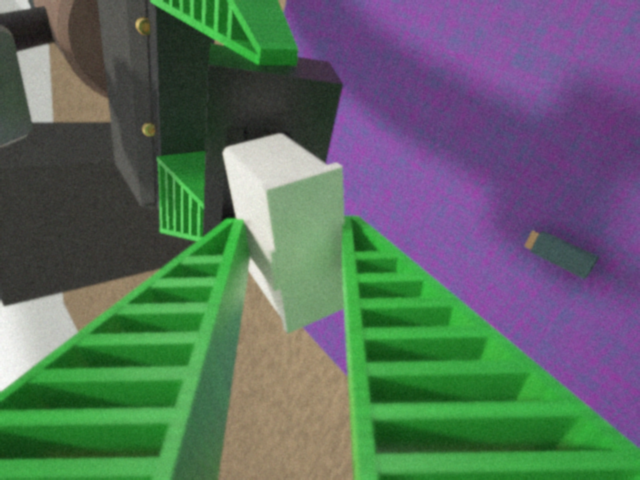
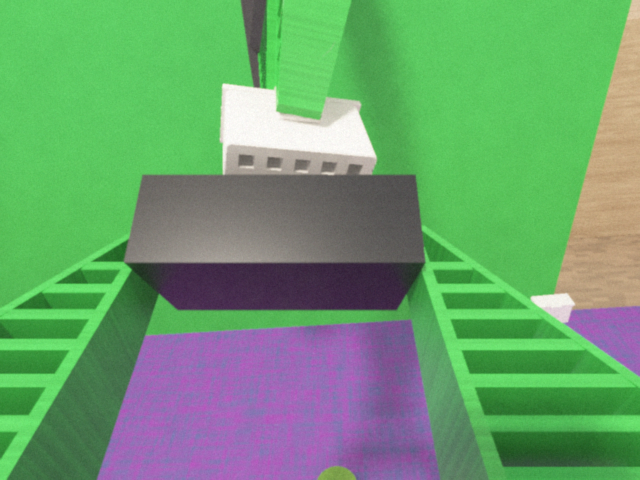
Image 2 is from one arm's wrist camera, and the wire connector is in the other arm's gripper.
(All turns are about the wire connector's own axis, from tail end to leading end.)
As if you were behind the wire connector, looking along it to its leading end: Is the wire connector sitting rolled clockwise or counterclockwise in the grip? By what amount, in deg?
1.8 degrees counterclockwise

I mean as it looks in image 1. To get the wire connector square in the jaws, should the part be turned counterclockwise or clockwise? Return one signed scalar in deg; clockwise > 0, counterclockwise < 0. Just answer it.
1.8

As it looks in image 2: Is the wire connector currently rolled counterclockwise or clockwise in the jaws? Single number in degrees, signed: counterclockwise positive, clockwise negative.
-1.8

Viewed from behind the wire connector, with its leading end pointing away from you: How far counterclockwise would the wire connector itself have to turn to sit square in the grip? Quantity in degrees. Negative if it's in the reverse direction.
-1.8

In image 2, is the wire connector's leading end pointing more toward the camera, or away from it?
Toward
